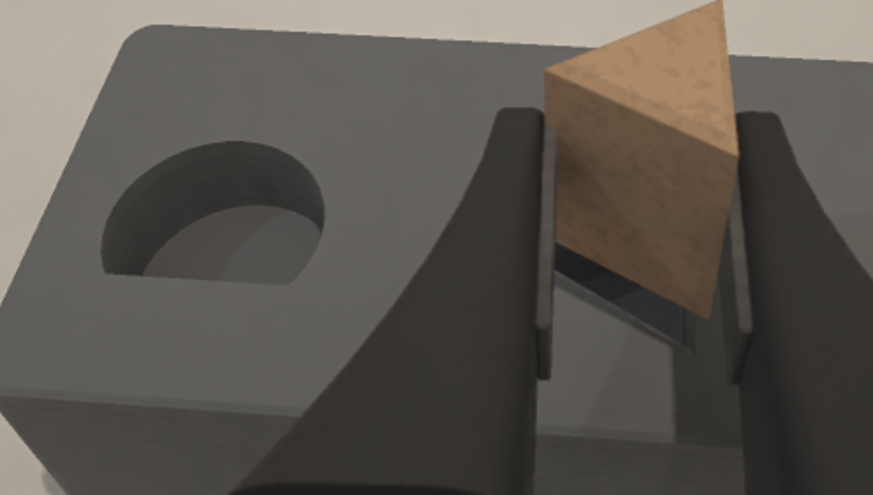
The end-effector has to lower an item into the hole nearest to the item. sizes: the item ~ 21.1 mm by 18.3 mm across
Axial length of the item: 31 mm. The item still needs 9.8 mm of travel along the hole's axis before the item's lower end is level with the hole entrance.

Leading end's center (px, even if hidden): [650, 244]
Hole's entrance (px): [630, 252]
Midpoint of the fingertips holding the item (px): [636, 136]
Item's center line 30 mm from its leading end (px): [667, 72]
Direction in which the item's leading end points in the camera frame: [0.00, 0.67, 0.74]
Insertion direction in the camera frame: [0.00, 0.67, 0.74]
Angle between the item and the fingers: 90.0°
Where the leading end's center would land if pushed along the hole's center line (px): [646, 289]
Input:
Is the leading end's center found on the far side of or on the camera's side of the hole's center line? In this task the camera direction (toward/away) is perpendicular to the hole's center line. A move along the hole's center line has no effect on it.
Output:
Camera's side
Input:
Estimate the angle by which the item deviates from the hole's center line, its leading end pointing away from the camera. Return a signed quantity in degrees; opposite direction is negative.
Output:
0.0
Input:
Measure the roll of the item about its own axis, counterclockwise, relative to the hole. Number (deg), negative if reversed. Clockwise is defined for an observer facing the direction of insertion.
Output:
2.9
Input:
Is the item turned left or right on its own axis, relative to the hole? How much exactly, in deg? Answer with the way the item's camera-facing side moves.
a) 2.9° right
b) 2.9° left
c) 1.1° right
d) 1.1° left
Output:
a
